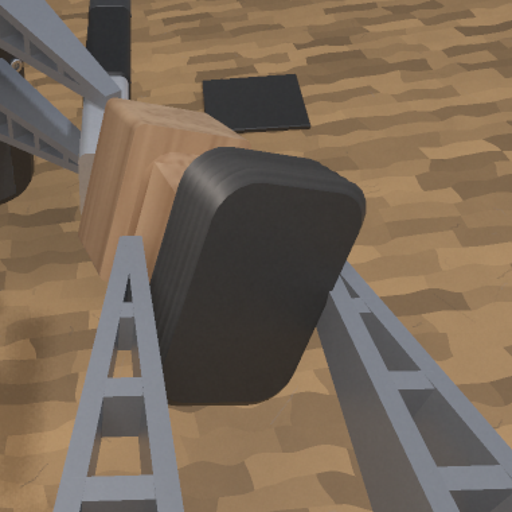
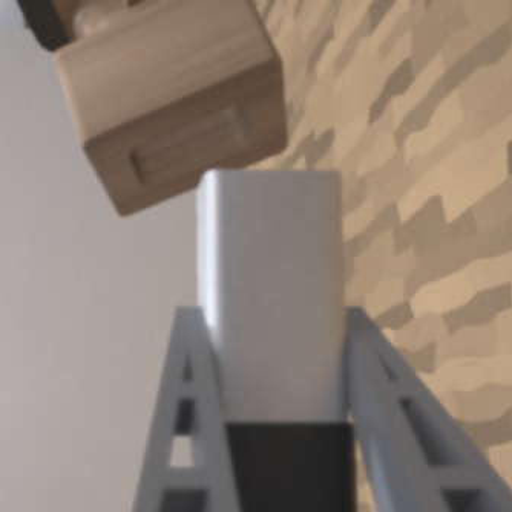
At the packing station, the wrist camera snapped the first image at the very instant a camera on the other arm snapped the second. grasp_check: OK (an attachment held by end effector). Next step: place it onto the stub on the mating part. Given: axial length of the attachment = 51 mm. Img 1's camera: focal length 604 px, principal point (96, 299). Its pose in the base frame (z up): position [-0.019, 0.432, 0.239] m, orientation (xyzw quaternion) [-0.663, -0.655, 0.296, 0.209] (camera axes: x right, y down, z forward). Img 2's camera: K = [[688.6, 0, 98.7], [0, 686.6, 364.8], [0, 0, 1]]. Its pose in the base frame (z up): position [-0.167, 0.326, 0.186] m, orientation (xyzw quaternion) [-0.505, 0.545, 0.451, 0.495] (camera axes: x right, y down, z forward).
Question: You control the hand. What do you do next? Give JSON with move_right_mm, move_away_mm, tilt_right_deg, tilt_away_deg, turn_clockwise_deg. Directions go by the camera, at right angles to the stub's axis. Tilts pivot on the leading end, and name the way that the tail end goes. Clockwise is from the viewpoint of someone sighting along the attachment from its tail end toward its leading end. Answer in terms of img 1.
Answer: {"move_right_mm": -8.6, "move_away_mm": 9.5, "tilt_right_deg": -17, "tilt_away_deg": 15, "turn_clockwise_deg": -15}

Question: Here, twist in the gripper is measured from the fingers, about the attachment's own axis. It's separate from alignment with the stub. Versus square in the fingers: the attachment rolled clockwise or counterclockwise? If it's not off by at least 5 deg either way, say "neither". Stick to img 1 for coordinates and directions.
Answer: clockwise
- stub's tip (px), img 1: (103, 188)
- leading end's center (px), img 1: (141, 178)
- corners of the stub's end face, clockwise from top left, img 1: (77, 153), (128, 153), (126, 219), (80, 219)
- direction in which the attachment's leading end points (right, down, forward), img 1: [-0.26, -0.52, 0.81]
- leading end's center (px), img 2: (191, 147)
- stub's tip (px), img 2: (266, 183)
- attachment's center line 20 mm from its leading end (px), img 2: (155, 56)
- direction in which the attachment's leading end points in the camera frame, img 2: [0.26, 0.89, -0.37]
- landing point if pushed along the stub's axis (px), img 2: (192, 202)
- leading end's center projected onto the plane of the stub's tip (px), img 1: (141, 153)
